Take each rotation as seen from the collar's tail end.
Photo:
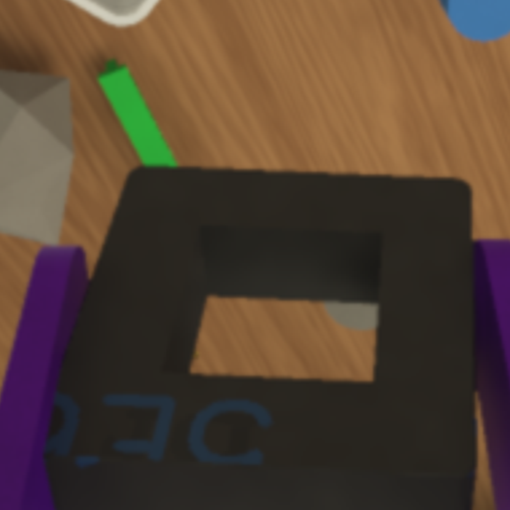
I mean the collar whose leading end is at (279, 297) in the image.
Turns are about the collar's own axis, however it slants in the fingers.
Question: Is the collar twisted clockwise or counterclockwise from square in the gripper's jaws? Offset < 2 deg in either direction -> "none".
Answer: Counterclockwise
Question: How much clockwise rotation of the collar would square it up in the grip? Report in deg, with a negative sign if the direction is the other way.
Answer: +7
